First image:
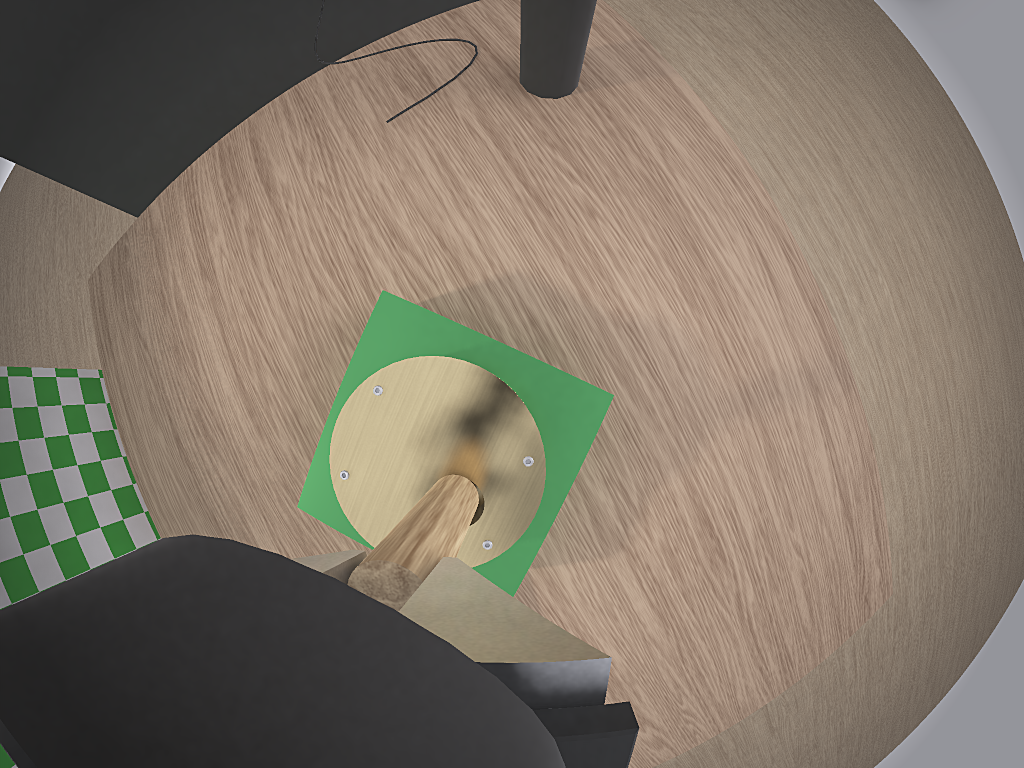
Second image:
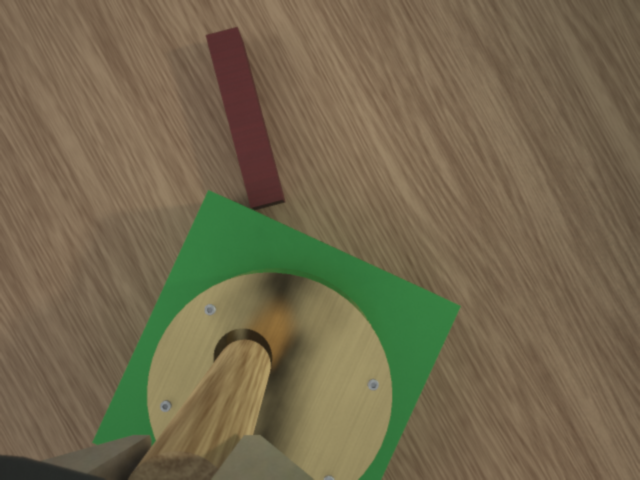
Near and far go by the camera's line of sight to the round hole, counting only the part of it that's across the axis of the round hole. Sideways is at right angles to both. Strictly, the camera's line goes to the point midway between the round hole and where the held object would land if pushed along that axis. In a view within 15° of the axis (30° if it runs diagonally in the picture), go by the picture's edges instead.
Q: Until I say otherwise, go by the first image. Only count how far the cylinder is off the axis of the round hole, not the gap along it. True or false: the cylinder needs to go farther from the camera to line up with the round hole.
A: True
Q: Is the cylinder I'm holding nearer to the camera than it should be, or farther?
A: It's nearer than it should be.
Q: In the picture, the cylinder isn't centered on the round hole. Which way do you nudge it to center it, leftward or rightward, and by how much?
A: Rightward, 2 mm
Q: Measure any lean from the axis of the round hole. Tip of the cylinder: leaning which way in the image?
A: Right
